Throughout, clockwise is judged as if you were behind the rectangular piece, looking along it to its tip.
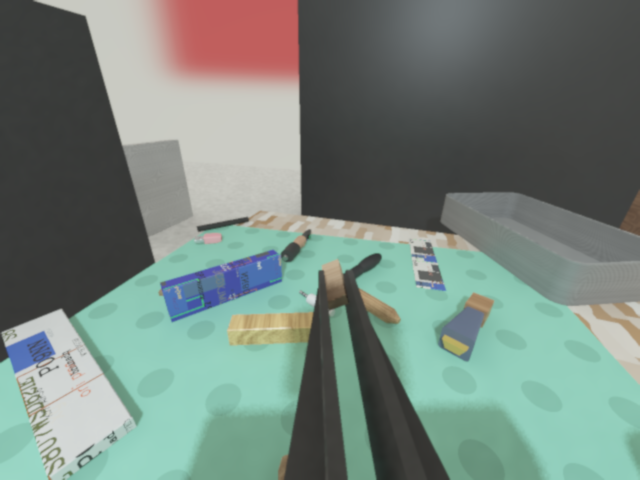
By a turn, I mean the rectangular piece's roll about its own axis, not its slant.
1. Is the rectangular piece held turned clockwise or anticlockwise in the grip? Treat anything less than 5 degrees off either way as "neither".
anticlockwise

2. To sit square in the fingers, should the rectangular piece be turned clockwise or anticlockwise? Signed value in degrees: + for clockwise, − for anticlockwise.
24
